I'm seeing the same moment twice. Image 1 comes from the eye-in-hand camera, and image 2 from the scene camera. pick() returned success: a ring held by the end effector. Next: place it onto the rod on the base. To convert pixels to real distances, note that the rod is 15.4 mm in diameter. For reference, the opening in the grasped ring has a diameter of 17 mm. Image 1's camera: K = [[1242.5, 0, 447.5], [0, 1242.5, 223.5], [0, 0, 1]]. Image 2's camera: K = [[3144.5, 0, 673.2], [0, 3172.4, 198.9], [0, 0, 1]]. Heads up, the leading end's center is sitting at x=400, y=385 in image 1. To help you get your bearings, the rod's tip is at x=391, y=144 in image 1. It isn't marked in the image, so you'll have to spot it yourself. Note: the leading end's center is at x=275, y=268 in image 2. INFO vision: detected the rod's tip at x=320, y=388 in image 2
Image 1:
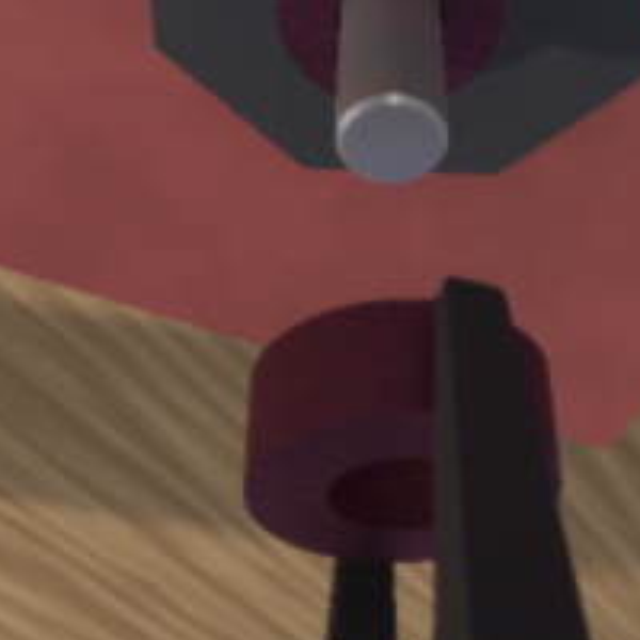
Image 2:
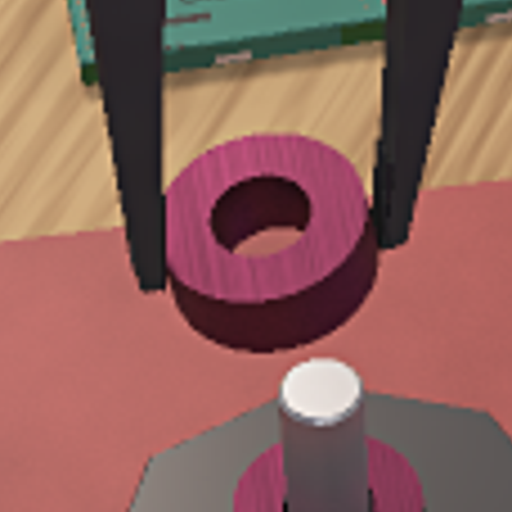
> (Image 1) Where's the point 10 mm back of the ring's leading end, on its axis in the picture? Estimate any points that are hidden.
x=403, y=460
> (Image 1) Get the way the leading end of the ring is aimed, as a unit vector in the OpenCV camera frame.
[-0.05, -0.77, 0.64]
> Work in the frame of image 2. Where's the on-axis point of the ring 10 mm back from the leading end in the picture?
x=265, y=231
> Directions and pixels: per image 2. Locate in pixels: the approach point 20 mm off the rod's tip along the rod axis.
x=315, y=311
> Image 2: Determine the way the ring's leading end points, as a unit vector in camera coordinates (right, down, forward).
[0.07, 0.62, 0.78]
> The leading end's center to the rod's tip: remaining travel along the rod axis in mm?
36.2 mm
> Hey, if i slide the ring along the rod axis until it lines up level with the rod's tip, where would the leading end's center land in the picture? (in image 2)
x=286, y=410
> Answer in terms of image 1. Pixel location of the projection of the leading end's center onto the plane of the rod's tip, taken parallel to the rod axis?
x=397, y=187
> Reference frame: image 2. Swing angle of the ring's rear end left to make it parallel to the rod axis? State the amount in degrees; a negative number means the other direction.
-7
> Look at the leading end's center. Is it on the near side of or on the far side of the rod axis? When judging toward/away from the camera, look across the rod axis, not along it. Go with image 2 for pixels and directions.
near side
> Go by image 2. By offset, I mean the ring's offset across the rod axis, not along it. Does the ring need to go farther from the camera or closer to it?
Farther from the camera, by 4.5 mm.
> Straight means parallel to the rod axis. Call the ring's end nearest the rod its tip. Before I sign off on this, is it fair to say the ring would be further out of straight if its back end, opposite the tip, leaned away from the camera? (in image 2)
No
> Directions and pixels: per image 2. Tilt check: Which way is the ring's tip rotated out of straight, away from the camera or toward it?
The tip is rotated 5° away from the camera.
